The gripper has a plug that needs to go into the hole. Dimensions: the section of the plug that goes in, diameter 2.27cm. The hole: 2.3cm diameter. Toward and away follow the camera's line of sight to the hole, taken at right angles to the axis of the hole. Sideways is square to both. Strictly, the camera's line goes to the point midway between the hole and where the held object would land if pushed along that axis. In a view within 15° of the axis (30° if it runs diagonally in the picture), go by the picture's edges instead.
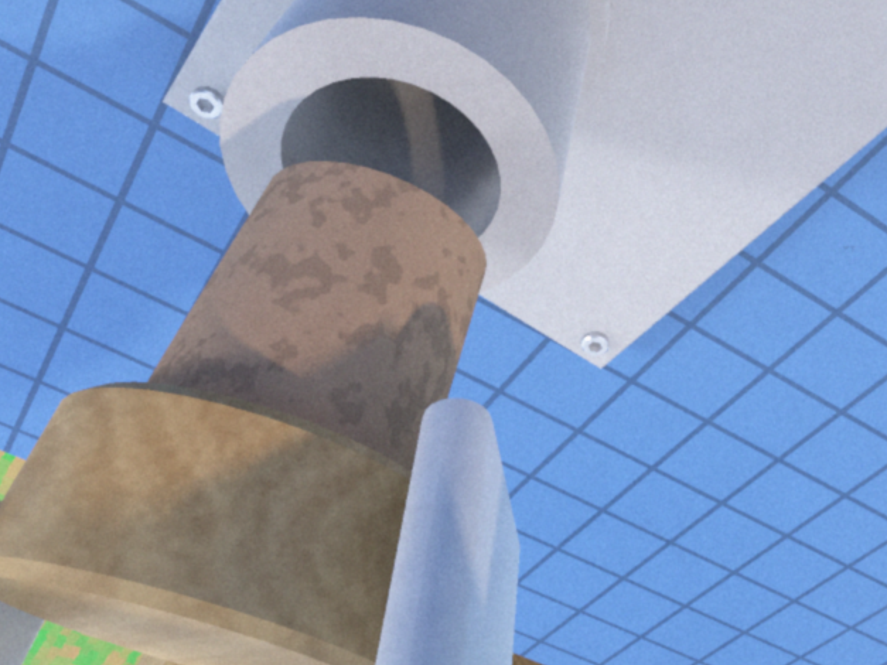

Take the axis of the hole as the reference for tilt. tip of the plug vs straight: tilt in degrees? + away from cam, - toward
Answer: -20°
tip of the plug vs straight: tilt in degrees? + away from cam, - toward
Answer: -20°
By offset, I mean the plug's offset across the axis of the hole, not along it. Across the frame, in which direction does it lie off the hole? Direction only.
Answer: right
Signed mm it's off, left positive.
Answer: -1.1 mm
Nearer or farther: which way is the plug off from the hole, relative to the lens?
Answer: Nearer
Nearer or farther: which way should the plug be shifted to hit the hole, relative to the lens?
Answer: Farther
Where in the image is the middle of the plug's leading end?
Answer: [377, 235]
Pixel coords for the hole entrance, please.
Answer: [391, 175]
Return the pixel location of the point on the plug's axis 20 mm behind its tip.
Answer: [291, 430]
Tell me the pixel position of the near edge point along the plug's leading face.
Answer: [402, 180]
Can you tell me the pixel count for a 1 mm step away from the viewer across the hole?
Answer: 7.5
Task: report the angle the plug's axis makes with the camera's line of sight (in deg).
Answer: 61
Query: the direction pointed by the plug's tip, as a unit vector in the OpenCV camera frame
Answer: [0.20, -0.82, 0.53]
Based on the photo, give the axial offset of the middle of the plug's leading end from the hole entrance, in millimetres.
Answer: 12.9
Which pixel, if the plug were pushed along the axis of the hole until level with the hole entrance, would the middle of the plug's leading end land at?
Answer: [410, 160]
